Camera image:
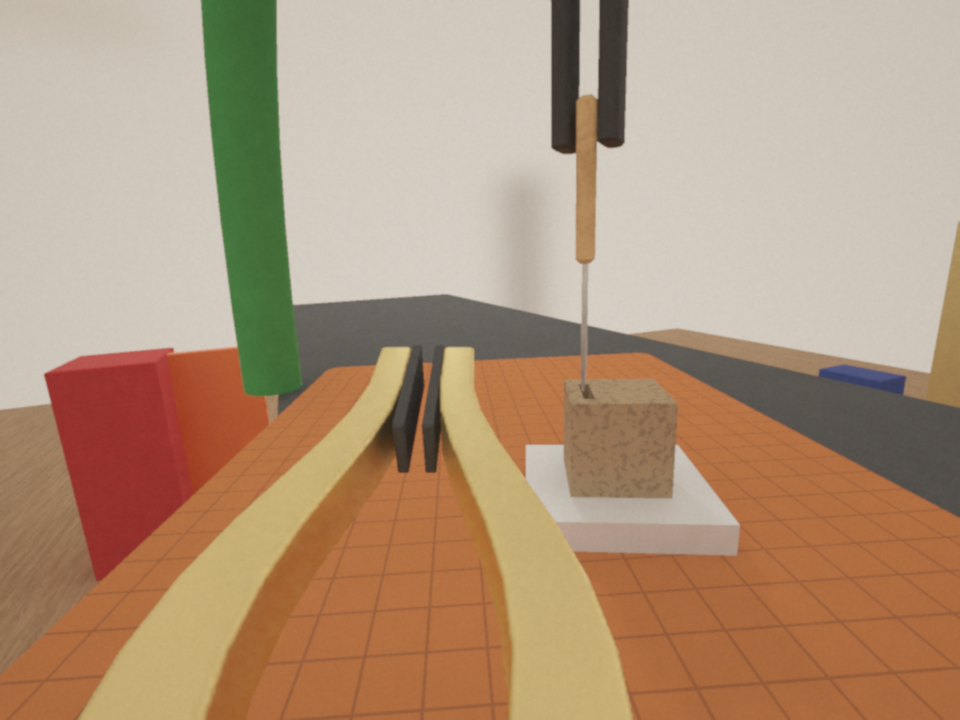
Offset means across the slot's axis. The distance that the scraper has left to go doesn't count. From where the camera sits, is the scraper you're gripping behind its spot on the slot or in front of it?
In front
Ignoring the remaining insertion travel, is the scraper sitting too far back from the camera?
No.
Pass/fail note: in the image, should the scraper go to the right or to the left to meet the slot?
To the right
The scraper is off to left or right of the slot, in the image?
Left
